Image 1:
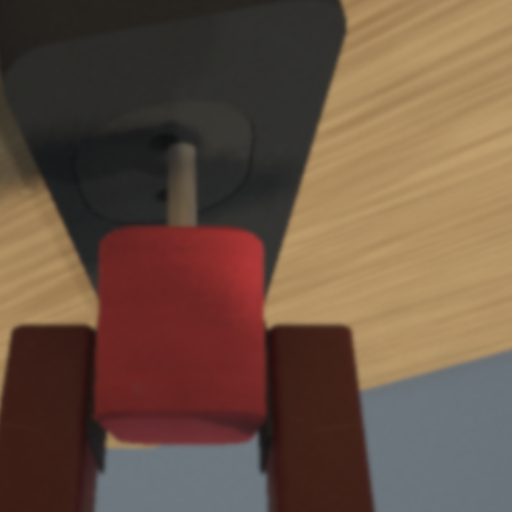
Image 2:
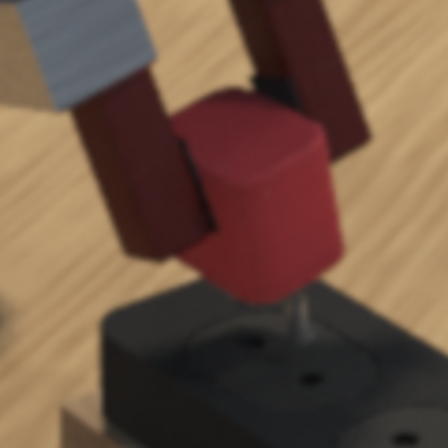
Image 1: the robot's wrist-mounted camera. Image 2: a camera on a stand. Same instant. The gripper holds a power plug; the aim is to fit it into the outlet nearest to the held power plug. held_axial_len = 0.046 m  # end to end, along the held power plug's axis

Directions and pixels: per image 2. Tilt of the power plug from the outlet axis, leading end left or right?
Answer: right

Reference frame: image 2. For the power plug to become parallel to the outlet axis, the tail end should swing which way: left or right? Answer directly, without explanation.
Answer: right

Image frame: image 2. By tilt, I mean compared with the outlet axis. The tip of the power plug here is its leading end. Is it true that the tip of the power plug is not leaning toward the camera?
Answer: Yes

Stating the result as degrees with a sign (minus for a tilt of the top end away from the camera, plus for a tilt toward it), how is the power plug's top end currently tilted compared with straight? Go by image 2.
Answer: +7°

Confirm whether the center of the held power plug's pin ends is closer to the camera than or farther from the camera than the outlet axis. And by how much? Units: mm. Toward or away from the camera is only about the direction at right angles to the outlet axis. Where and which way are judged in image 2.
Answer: farther, 6.2 mm

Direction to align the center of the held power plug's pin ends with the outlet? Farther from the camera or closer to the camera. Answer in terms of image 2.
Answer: closer
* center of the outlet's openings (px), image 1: (165,171)
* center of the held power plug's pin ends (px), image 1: (183,177)
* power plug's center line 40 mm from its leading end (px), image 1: (182,399)
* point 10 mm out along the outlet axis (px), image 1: (176,220)
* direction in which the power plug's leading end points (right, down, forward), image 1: [0.00, -0.98, 0.20]
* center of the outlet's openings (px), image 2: (280,359)
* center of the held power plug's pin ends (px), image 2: (271,322)
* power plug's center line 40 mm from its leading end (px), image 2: (238,155)
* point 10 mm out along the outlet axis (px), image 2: (280,315)
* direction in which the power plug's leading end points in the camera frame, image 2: [0.16, 0.89, 0.43]
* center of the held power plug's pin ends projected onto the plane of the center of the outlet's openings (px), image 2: (271,344)
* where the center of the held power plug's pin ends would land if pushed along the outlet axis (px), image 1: (177,152)
